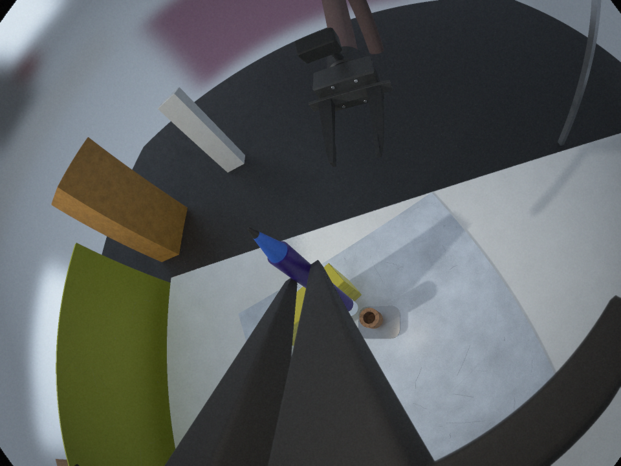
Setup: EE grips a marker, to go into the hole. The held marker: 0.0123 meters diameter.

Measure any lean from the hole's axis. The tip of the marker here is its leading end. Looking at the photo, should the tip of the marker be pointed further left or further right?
It should be pointed further left.
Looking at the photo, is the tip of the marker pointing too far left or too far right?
It's pointing too far right.
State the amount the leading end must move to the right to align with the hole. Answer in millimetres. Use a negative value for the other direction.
-1.1
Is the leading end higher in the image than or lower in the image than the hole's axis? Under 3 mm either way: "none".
none
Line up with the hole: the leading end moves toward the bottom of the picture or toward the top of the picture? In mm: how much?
down, 0.5 mm
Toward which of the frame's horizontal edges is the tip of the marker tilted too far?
Toward the bottom edge
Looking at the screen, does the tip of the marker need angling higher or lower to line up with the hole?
Higher
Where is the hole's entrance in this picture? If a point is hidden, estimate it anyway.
(369, 317)
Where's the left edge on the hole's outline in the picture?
(363, 318)
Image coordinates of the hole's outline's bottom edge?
(369, 323)
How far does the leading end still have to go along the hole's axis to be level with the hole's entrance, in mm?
Can't tell exactly when looking along the axis: roughly 68 to 96 mm. A look from the side would settle it.
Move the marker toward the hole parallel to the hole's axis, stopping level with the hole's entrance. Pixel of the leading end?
(369, 317)
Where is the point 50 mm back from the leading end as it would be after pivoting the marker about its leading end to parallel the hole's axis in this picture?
(328, 298)
